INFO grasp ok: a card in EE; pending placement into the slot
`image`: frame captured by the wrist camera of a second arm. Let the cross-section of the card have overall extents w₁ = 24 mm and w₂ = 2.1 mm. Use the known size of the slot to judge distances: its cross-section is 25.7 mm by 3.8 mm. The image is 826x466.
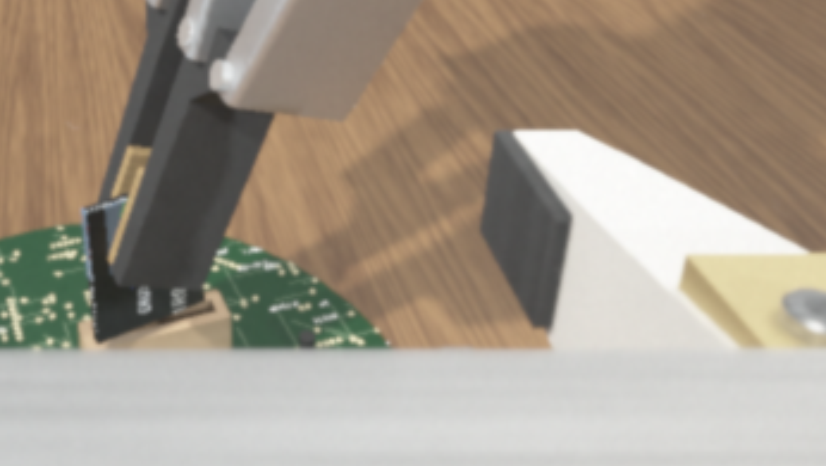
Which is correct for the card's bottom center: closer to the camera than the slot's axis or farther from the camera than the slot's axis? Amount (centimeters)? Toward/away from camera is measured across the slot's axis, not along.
closer, 0.35 cm
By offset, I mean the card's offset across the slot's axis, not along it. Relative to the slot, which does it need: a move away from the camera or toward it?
away
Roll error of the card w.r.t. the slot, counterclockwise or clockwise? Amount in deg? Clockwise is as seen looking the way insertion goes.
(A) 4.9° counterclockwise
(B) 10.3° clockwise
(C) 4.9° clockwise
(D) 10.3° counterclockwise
D
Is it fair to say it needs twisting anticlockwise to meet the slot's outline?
No
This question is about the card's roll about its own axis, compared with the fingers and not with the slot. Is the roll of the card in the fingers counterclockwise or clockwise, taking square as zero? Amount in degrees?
counterclockwise, 10.3°
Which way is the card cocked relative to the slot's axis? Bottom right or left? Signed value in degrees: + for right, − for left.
1.1
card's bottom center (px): (150, 320)
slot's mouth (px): (154, 319)
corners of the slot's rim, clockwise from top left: (91, 327), (210, 299), (216, 311), (96, 341)
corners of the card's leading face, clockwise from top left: (93, 339), (199, 295), (204, 302), (97, 346)
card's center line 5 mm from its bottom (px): (149, 301)
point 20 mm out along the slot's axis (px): (152, 242)
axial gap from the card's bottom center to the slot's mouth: 0.33 cm
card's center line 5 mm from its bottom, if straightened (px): (149, 301)
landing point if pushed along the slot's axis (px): (150, 332)
